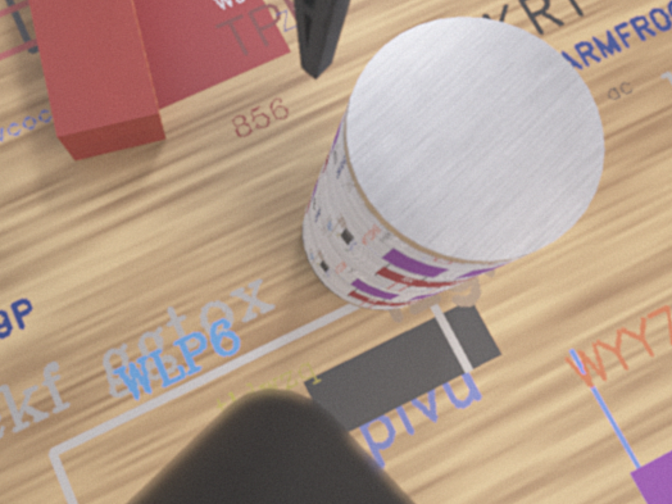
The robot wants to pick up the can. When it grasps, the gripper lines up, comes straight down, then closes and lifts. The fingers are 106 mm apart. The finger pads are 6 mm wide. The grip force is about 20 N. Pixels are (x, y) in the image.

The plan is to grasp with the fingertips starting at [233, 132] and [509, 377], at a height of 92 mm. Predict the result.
It slips out as the fingers close.
